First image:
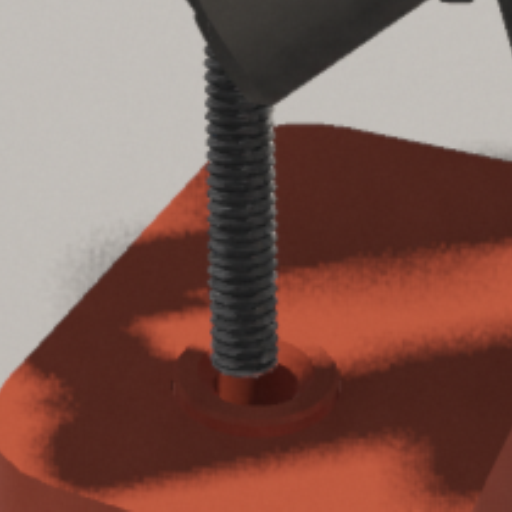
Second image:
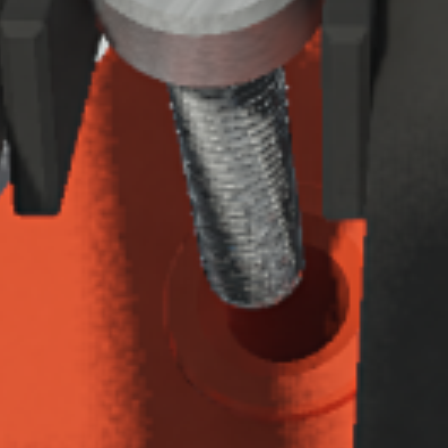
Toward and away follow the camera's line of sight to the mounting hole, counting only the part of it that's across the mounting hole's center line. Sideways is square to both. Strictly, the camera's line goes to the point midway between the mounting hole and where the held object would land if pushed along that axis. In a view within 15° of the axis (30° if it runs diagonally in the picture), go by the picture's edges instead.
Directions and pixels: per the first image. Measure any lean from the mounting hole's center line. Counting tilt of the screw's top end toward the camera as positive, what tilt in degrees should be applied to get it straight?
8°

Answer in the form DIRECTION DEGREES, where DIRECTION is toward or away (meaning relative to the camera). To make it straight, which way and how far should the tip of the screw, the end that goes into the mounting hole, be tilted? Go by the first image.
away 8

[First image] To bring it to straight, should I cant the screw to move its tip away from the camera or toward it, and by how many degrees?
Tip away from the camera, 8°

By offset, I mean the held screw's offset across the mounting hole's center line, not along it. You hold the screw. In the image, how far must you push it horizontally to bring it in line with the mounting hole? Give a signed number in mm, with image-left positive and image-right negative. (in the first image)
-1.0 mm

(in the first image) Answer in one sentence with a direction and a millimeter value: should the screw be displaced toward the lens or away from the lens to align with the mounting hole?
It should be displaced 1.6 mm away from the lens.

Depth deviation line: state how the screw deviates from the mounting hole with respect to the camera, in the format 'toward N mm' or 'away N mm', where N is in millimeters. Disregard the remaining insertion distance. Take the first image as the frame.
toward 1.6 mm

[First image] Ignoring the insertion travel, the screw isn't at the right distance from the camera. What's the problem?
It's too close to the camera.
